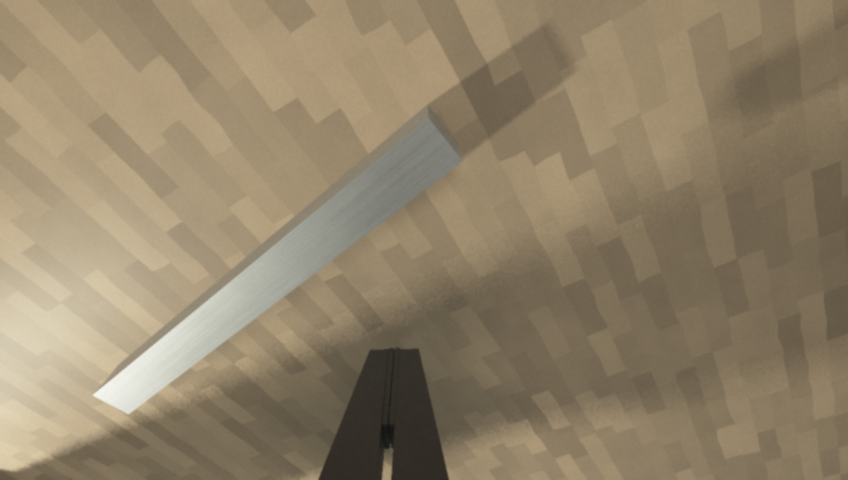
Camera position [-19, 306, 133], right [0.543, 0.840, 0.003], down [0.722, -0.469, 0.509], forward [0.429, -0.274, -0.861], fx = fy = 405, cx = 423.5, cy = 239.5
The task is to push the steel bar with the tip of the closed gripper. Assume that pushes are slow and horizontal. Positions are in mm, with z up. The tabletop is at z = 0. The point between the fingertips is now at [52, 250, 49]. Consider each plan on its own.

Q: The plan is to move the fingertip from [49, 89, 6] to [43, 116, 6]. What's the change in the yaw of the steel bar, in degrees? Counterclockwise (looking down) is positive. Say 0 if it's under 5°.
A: 0

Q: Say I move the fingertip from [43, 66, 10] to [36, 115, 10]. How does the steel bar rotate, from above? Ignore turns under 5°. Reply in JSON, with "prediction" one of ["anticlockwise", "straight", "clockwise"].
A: {"prediction": "straight"}

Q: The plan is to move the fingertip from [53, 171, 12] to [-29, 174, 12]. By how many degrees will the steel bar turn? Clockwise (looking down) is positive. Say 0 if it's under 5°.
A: 41

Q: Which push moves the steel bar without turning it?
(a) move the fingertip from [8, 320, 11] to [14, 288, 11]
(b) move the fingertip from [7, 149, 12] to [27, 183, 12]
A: (a)

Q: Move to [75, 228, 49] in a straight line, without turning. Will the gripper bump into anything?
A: No

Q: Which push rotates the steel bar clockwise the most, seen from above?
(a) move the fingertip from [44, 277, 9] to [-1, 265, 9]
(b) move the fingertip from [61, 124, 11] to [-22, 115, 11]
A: (b)
